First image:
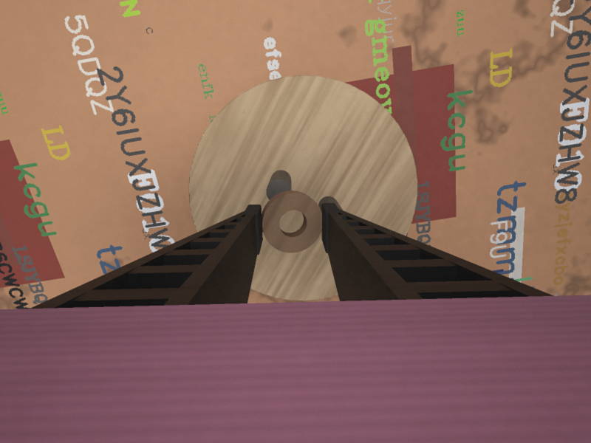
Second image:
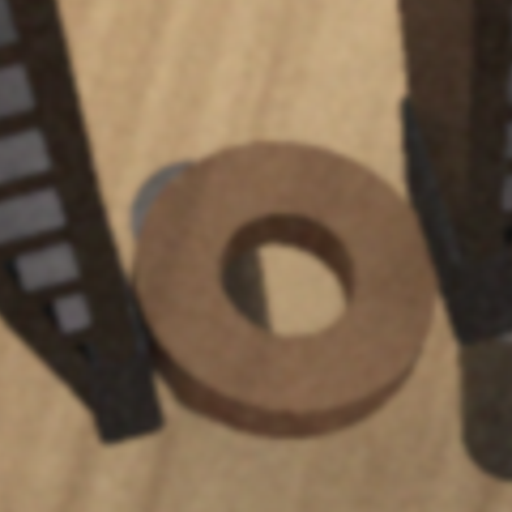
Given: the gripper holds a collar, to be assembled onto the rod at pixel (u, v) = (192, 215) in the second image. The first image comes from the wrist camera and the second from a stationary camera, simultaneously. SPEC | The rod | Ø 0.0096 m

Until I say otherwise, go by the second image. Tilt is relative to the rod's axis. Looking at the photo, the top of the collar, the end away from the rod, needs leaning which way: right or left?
left
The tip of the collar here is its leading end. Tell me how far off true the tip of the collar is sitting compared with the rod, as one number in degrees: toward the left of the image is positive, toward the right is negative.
11°
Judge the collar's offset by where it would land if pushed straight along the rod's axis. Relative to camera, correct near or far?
Far
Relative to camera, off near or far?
Near
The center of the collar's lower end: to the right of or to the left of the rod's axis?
right
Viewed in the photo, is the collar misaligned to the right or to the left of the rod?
Right
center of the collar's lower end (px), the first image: (290, 219)
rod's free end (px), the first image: (278, 192)
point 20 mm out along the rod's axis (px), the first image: (276, 204)
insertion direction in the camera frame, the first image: [-0.02, -0.28, 0.96]
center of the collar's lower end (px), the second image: (278, 305)
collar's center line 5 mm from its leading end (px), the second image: (287, 275)
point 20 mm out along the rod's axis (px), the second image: (169, 94)
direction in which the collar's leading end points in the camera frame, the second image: [-0.21, 0.40, 0.89]
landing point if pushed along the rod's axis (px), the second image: (280, 318)
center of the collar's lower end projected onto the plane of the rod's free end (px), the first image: (290, 218)
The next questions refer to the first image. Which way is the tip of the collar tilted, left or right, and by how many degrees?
Left, 11 degrees
